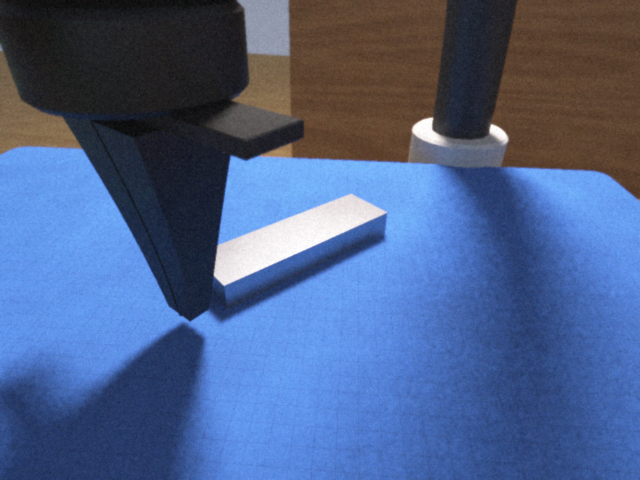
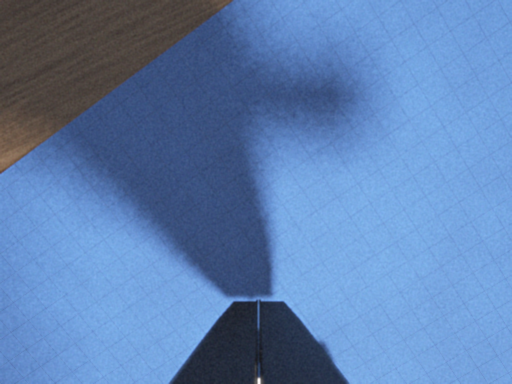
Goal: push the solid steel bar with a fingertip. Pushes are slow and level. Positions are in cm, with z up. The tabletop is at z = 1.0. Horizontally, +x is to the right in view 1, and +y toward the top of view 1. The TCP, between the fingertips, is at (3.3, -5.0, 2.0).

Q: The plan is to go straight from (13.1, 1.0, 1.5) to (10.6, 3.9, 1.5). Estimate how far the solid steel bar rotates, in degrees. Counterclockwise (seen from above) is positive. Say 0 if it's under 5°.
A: 28
